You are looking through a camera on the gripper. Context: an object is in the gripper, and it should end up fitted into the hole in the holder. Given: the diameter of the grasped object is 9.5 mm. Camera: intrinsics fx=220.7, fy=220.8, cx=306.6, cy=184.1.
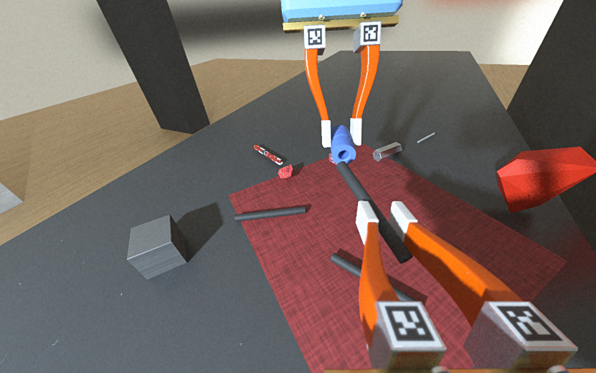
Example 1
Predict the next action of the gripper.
Swing the object's rear end 17° left and 15° toward the camera, pivoting on its leading end. Move the object 5 mm right and 2 mm away from the camera. Then guide it straight in.
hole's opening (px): (344, 155)
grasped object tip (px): (340, 165)
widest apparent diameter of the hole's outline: 11 px
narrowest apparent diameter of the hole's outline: 9 px
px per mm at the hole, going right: 1.1
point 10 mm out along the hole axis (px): (345, 161)
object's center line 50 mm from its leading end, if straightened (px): (349, 205)
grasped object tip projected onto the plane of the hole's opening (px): (338, 155)
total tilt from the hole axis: 23°
